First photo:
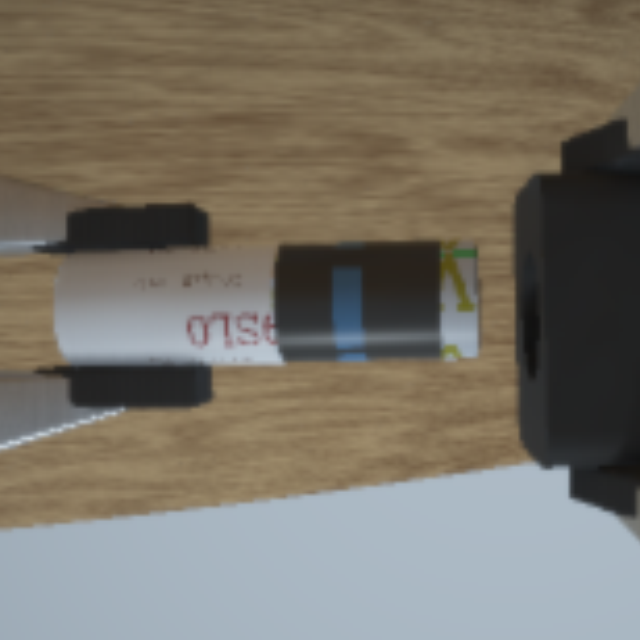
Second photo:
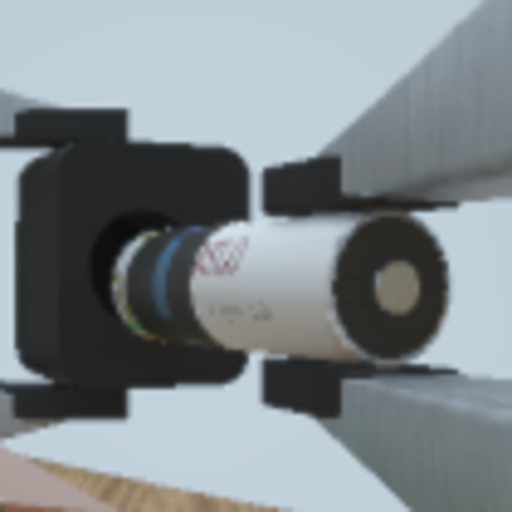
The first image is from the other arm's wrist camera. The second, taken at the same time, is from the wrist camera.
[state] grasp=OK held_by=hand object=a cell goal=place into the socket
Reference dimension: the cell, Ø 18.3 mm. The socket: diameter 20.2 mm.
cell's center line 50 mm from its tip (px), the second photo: [323, 287]
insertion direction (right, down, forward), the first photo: [0.99, -0.03, 0.11]
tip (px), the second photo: [162, 285]
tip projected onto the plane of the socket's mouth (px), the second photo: [145, 285]
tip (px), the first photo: [477, 298]
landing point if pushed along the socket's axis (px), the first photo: [529, 297]
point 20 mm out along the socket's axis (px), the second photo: [189, 266]

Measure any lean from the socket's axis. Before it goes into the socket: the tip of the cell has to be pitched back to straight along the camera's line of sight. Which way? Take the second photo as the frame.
Away from the lens
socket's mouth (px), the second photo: [144, 267]
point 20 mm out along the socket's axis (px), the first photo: [399, 320]
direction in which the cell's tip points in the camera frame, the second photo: [-0.44, -0.03, 0.90]
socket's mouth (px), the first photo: [530, 317]

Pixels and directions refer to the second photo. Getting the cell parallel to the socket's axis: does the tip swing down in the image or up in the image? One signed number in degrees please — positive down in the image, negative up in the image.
0

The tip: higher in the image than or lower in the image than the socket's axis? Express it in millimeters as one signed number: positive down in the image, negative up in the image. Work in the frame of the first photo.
-3.1

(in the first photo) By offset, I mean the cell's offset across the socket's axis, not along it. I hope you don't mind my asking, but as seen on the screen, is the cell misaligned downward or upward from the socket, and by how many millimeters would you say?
Upward, 3.1 mm

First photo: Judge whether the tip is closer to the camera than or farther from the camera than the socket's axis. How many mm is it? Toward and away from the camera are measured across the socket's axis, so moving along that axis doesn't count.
farther, 0.3 mm
